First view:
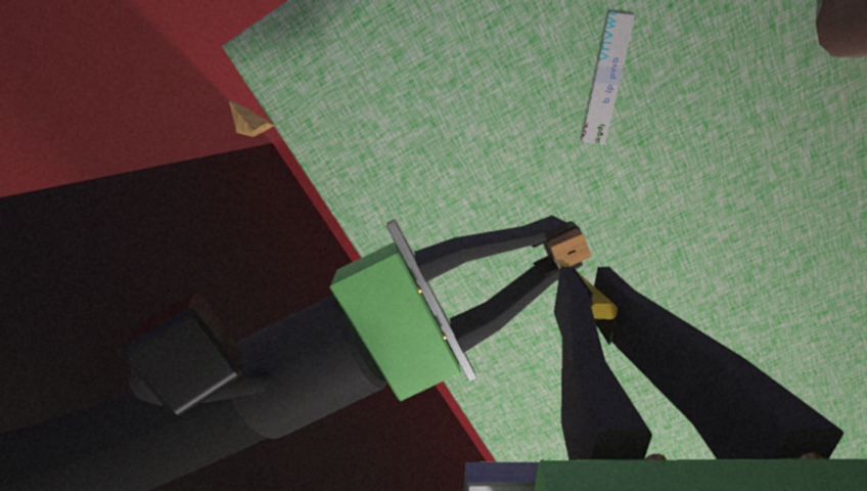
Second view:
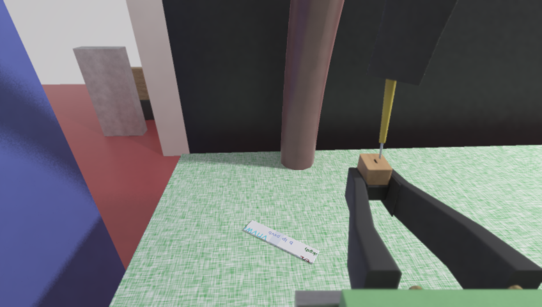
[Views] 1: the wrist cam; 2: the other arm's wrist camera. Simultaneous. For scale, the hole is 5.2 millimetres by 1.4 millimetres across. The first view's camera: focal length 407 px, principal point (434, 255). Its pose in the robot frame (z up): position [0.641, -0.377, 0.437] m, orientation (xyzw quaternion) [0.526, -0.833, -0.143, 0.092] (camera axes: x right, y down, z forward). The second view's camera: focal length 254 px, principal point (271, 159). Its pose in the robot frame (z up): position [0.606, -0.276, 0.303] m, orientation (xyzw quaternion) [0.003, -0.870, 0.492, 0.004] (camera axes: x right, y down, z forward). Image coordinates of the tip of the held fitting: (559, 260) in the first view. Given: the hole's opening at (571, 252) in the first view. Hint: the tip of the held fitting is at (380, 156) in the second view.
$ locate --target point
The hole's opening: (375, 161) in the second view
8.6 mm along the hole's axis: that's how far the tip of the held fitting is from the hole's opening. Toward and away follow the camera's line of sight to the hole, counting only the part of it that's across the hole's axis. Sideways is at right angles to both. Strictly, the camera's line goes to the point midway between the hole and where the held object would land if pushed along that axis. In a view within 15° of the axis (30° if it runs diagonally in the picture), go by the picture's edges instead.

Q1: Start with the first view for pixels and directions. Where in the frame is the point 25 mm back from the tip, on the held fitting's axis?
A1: (571, 273)
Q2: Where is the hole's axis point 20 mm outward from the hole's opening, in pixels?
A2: (582, 265)
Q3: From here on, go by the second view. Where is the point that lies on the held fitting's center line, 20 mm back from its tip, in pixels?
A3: (384, 126)
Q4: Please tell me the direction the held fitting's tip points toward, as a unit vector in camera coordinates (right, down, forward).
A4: [0.11, 0.84, 0.54]
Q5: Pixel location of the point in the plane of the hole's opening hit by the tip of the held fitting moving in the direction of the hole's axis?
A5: (376, 168)
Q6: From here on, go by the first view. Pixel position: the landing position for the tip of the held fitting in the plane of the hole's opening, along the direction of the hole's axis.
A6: (555, 254)
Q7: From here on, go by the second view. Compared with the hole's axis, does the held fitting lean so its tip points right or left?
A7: right
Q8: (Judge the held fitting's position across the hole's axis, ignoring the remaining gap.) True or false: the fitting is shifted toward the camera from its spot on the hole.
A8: True
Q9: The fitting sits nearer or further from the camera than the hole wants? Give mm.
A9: Nearer, 9 mm.
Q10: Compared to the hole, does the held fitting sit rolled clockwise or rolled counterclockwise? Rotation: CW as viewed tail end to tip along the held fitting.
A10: clockwise
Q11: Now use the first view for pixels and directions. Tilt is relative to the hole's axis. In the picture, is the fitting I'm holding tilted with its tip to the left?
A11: No
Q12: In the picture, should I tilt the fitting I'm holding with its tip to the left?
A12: Yes
